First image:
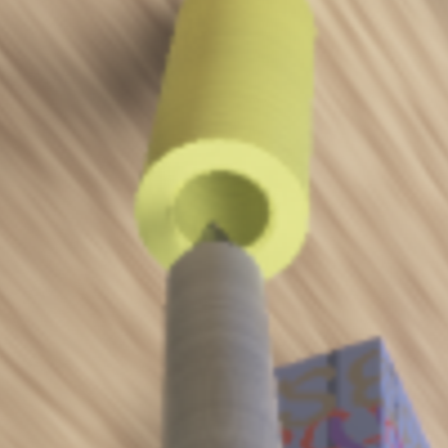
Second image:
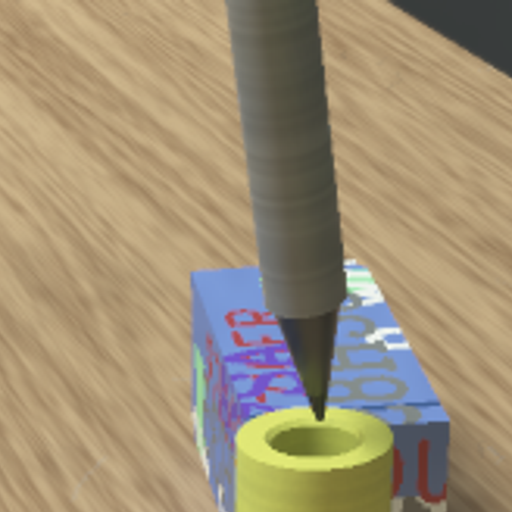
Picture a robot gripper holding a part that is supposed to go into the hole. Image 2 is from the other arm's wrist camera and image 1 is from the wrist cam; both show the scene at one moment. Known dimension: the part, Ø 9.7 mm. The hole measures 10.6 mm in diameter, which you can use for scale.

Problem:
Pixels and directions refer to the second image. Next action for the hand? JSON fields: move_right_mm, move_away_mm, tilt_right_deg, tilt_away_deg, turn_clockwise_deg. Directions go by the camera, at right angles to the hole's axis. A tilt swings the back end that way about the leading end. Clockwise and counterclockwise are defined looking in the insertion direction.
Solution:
{"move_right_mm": -0.6, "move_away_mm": 0.5, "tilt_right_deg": 7, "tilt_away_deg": 8, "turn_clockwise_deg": 0}
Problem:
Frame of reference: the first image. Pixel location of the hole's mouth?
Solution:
[221, 216]
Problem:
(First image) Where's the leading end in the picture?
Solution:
[212, 225]
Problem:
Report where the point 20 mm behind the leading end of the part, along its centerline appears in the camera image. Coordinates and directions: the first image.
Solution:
[215, 303]
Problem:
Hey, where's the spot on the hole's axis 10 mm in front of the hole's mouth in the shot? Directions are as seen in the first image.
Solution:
[214, 265]
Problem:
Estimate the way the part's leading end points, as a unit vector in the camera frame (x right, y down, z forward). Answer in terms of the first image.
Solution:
[-0.05, -0.55, 0.83]
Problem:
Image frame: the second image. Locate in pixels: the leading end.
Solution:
[320, 419]
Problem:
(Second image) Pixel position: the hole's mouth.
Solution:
[314, 437]
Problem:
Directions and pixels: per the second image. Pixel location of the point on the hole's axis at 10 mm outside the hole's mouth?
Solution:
[315, 358]
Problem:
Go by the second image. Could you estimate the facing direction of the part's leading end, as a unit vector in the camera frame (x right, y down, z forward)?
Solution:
[0.17, 0.75, 0.64]
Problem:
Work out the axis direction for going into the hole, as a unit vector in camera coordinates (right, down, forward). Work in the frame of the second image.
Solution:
[0.04, 0.84, 0.55]
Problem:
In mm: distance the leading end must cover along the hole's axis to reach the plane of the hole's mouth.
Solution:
2.6 mm
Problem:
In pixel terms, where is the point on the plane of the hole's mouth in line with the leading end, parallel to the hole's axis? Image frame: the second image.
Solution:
[319, 439]
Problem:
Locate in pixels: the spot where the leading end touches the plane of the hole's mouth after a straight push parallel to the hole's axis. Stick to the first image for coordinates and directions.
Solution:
[214, 213]
